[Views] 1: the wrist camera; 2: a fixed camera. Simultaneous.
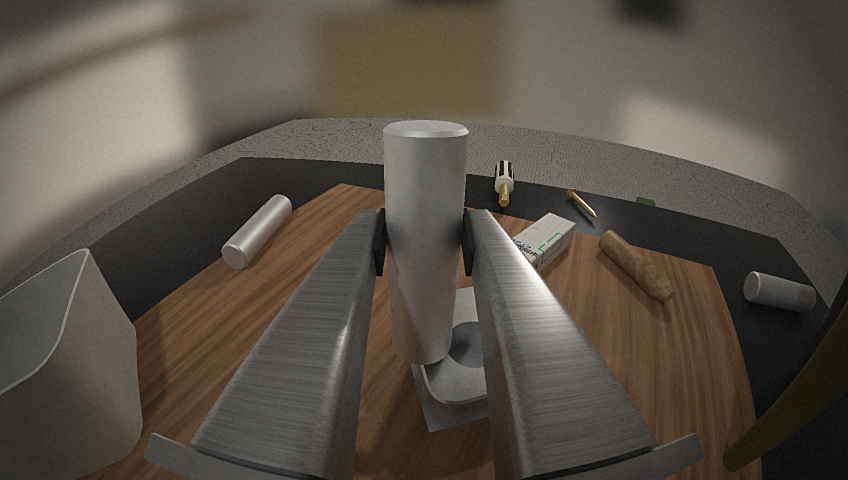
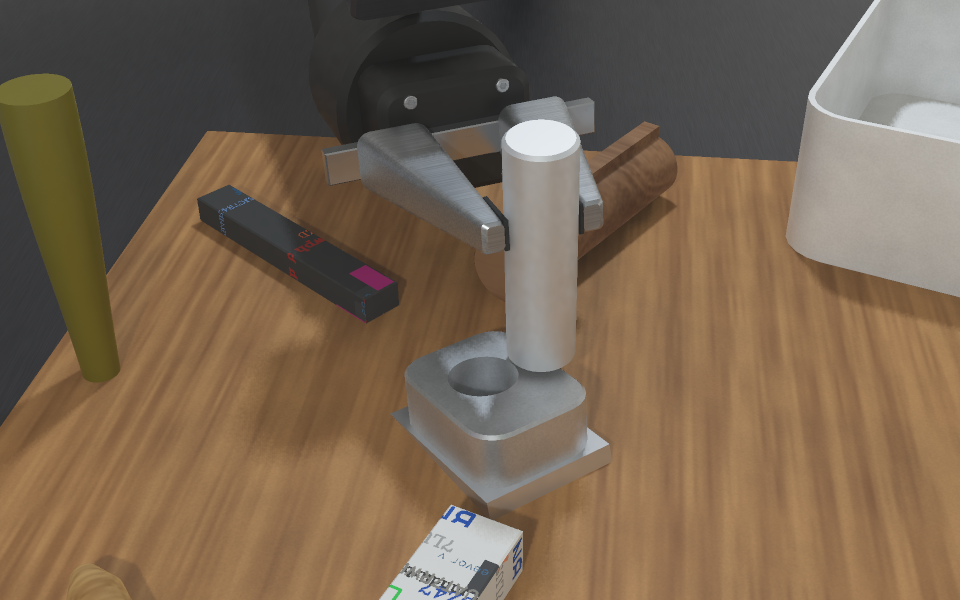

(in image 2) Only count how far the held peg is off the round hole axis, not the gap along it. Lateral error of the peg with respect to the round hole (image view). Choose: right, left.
Right

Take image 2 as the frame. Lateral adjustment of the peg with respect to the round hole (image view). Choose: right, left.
Left

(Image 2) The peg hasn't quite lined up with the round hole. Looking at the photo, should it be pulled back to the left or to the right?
It should be pulled back to the left.

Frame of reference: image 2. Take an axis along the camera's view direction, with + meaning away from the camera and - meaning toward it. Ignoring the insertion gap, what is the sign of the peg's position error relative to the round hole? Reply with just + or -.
+

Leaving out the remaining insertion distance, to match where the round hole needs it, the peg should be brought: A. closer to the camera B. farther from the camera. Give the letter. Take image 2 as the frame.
A

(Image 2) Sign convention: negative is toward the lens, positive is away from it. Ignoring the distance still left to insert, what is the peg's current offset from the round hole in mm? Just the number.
8.5

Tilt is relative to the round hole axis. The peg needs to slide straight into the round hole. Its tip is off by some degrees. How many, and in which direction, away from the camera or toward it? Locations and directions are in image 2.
8 degrees, away from the camera.

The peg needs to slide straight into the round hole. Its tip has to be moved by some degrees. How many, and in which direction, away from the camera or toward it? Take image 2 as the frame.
8 degrees, toward the camera.

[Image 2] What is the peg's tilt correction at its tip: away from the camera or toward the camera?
The tip needs 8° toward the camera.

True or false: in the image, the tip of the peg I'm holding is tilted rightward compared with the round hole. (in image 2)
False
